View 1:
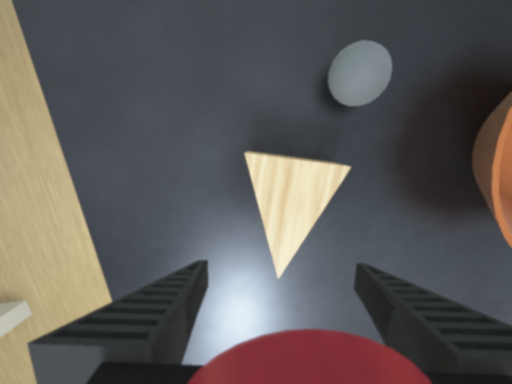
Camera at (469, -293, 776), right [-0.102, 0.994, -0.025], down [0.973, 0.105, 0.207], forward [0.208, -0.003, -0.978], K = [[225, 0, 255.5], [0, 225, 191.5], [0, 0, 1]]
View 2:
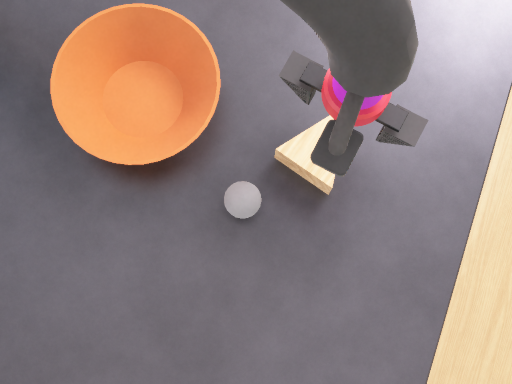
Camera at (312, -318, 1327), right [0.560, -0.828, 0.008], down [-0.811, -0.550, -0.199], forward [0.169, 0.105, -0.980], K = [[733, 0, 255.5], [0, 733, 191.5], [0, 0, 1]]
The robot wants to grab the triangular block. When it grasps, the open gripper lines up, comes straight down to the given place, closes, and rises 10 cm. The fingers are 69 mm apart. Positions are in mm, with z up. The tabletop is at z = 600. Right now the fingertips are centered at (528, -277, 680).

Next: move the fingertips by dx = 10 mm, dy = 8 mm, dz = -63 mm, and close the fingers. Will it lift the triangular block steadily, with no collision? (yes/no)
yes

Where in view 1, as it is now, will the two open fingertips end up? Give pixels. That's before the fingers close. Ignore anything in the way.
(237, 240) and (328, 241)

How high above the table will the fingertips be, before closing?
18 mm

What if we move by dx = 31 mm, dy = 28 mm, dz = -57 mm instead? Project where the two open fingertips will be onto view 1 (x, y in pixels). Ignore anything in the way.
(261, 271) and (353, 273)

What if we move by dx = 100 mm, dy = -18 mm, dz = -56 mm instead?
(195, 343) and (280, 345)

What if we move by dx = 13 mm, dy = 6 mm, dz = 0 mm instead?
(218, 297) and (361, 301)
